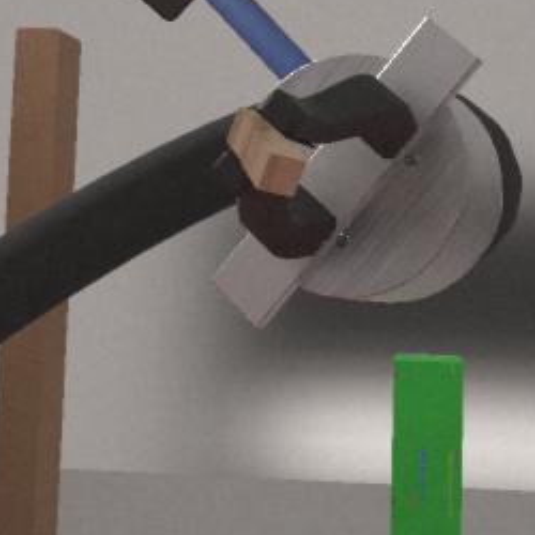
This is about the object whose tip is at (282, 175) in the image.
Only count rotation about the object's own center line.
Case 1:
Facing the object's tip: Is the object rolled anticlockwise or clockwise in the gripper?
Anticlockwise

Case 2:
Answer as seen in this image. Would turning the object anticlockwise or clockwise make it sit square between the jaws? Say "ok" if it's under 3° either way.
Clockwise

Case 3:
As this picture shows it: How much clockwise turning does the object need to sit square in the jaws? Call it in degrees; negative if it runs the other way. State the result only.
20
